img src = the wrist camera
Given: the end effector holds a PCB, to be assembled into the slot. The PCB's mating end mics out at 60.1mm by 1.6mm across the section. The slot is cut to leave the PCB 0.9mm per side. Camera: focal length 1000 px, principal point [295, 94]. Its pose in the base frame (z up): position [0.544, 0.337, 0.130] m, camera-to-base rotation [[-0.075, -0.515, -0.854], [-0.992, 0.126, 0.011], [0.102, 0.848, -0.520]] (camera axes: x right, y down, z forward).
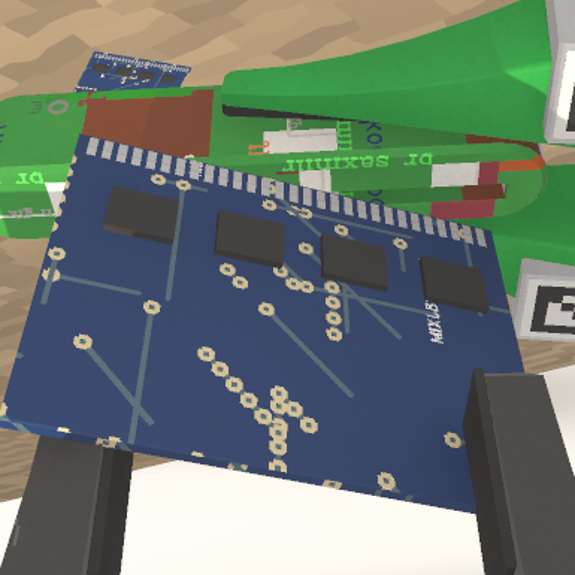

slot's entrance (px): [294, 202]
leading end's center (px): [291, 187]
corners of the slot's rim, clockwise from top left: [82, 204], [507, 184], [505, 199], [87, 219]
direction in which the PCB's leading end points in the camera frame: [0.00, -0.58, 0.82]
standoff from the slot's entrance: 3 mm
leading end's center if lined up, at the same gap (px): [294, 215]
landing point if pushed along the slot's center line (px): [291, 173]

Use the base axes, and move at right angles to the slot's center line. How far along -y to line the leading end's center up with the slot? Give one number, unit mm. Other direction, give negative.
0

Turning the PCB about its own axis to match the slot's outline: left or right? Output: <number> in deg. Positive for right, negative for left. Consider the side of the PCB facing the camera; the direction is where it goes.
-21

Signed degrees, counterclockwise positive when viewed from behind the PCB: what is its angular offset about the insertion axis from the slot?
-21

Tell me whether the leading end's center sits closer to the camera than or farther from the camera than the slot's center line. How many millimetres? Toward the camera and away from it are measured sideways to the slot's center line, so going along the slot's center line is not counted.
closer, 6 mm

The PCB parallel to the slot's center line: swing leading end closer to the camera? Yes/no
yes

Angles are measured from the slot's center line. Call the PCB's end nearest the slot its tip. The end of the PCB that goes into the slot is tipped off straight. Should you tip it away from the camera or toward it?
toward

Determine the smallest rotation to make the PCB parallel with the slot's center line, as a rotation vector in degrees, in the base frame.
[0, -7, 0]

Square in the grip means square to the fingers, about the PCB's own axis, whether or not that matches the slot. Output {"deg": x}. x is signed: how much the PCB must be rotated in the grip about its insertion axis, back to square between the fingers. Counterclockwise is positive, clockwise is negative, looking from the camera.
{"deg": 18}

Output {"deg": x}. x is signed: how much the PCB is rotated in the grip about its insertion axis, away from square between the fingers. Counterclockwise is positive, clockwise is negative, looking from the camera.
{"deg": -18}

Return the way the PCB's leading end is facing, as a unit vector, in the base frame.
[-0.40, -0.06, -0.91]

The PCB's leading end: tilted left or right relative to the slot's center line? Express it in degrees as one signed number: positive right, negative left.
+1

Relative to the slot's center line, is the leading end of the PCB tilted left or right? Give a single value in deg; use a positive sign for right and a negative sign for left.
+1
